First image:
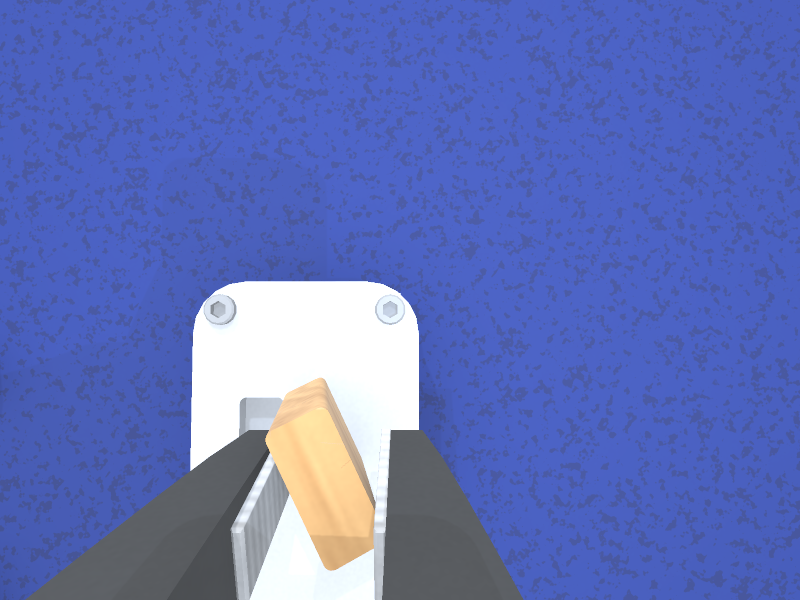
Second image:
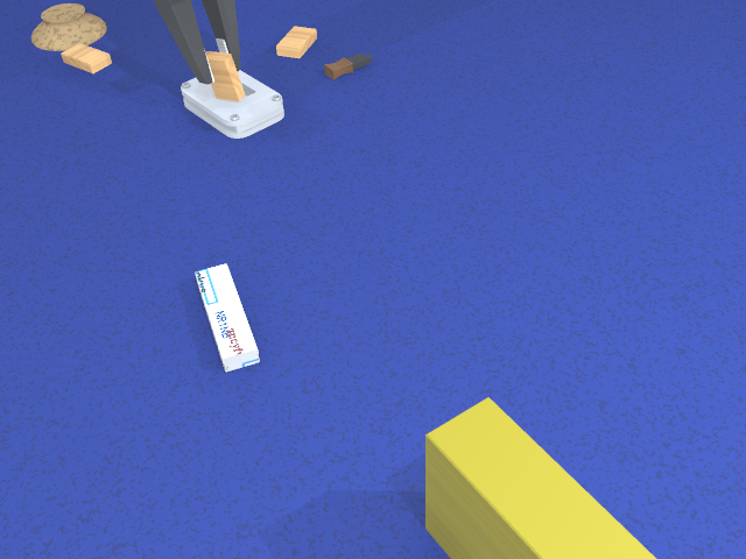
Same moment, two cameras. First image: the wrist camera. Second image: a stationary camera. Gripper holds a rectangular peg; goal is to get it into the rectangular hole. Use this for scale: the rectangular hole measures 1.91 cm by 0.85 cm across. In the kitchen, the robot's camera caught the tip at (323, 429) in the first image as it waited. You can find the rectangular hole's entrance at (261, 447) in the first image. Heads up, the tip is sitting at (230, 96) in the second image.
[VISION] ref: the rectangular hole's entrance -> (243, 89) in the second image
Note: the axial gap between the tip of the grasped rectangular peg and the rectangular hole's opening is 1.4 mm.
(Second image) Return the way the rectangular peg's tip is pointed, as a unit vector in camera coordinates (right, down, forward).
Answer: [0.17, 0.64, 0.75]

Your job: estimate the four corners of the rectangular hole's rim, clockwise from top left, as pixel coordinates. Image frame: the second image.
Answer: (229, 86), (240, 81), (256, 91), (246, 96)

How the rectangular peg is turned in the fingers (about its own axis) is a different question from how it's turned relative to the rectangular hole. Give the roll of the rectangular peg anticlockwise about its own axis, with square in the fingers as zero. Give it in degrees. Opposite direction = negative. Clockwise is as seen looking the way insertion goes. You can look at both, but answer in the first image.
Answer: 25

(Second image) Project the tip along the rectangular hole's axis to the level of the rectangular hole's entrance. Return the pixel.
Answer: (230, 98)

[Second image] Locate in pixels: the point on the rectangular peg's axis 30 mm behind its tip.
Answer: (216, 57)

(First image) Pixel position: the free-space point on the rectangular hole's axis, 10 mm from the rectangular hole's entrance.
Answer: (243, 463)

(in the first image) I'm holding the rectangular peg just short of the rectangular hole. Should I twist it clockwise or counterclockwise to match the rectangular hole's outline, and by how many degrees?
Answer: Clockwise, 25 degrees.

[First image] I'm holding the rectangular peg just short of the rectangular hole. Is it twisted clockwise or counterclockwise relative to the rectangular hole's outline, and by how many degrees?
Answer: Counterclockwise, 25 degrees.

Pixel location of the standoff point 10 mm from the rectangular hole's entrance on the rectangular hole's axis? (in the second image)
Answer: (240, 75)

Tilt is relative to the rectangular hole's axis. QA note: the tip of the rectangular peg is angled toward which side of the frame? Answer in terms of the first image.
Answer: Left

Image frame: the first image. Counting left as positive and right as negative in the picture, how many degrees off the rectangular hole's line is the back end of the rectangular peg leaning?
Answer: -10°

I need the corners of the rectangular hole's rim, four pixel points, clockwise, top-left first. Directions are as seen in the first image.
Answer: (239, 397), (283, 397), (282, 497), (238, 497)

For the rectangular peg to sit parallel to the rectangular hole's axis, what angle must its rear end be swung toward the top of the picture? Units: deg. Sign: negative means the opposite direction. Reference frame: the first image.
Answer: 0

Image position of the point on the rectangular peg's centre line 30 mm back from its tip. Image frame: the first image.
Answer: (326, 485)

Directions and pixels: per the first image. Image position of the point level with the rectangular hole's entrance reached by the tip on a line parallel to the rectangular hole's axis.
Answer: (325, 428)

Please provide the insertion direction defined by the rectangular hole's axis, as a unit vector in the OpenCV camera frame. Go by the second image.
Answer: [0.04, 0.74, 0.68]

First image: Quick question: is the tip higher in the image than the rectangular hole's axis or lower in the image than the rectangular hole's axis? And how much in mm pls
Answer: Higher, 4 mm

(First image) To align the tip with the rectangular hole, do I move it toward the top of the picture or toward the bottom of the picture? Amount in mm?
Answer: Down, 4 mm

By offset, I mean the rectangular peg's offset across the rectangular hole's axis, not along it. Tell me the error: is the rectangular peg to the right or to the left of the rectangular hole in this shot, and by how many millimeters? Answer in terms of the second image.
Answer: To the left, 9 millimeters

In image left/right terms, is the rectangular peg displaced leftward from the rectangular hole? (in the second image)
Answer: Yes
